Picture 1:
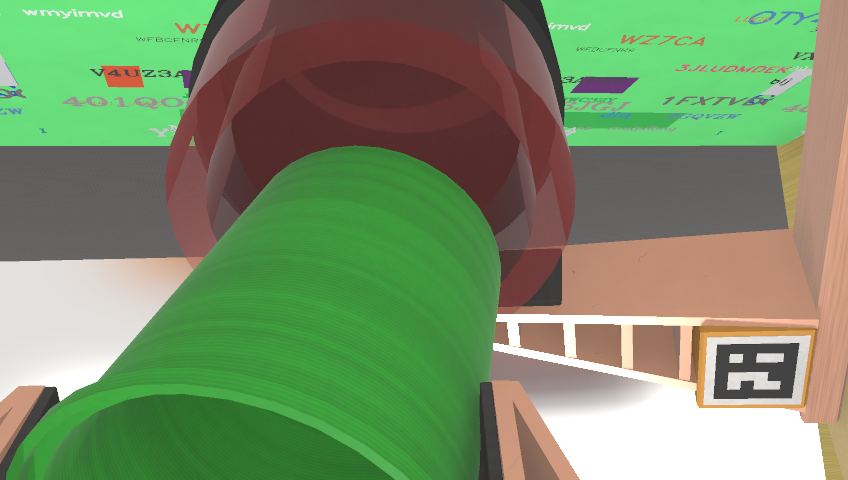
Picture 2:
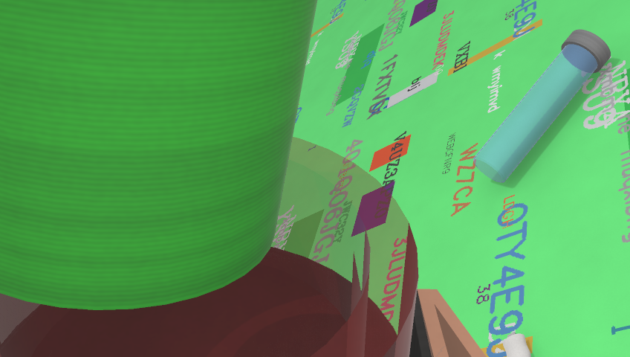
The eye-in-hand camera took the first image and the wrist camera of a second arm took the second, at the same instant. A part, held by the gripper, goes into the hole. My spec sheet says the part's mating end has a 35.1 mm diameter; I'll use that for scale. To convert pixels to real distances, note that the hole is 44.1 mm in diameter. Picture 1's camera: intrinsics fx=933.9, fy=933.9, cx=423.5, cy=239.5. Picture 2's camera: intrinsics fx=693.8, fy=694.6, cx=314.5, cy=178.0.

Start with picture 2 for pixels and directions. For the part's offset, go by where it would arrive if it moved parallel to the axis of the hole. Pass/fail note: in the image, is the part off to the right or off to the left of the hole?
Off to the left
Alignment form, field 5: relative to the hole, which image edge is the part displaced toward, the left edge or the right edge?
Left edge
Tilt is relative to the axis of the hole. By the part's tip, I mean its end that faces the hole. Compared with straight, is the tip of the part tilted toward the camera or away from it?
The tip is tilted 7° toward the camera.
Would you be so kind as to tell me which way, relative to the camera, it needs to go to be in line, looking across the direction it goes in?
Toward the camera
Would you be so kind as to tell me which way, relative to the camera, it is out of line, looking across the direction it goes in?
Away from the camera
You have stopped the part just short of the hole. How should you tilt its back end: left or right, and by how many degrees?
Left, 10°
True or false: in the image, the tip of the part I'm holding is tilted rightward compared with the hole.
False
